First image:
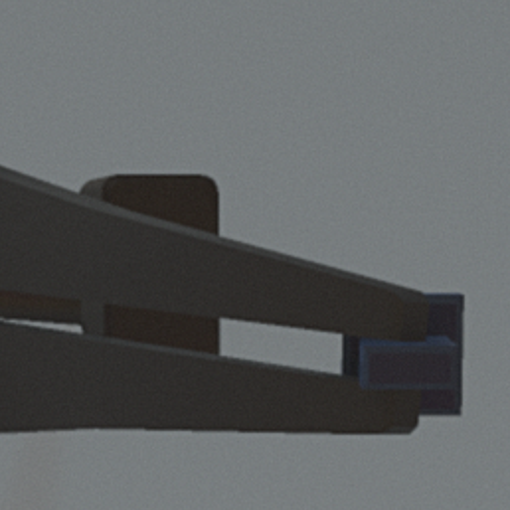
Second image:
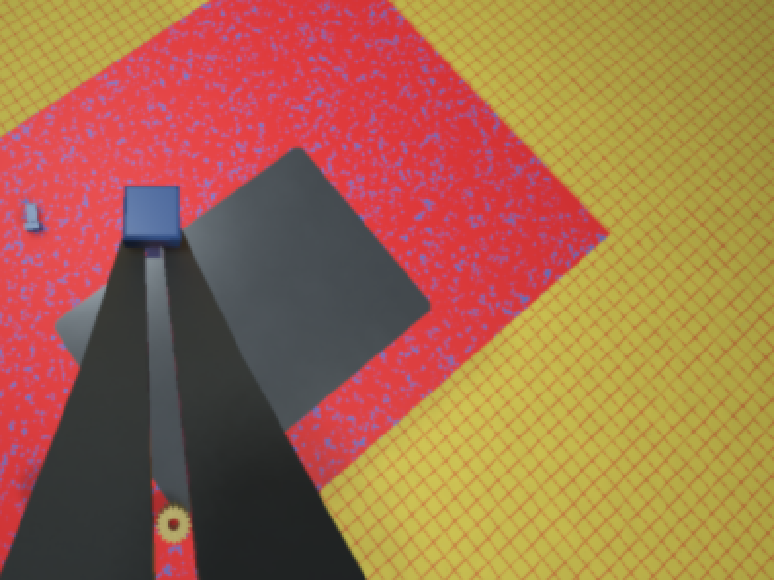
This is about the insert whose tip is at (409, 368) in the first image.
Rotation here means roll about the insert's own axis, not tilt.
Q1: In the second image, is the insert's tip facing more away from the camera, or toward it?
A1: Away
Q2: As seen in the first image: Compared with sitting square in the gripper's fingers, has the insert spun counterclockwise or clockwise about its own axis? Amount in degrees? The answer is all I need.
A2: Counterclockwise, 4°
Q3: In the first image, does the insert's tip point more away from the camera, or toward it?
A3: Toward
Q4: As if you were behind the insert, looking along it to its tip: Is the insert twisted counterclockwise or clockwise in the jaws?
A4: Clockwise
